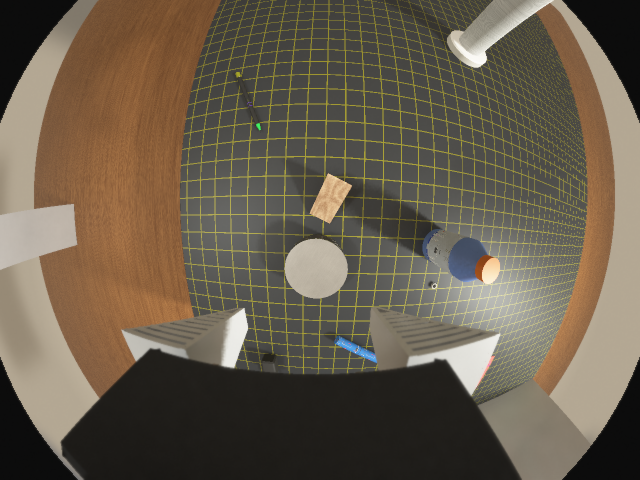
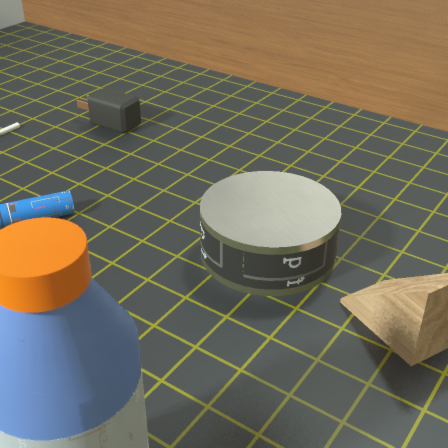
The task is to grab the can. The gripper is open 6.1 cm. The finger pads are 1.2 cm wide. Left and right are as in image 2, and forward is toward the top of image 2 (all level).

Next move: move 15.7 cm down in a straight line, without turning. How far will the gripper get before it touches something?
All the way
